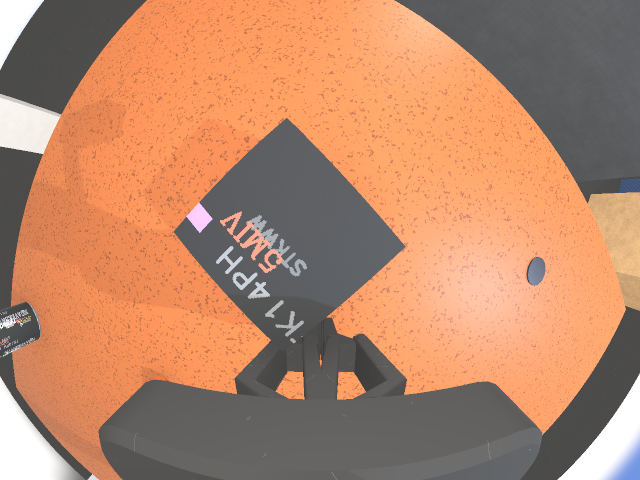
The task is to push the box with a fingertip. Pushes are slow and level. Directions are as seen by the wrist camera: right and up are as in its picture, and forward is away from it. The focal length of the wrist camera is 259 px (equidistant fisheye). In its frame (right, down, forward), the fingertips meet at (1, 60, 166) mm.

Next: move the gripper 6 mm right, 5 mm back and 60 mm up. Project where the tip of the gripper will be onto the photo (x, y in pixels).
(331, 240)

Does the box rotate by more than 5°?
Yes.

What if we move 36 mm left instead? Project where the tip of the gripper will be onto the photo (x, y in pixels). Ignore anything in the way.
(268, 328)

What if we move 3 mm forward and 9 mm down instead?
(321, 340)

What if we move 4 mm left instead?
(314, 330)
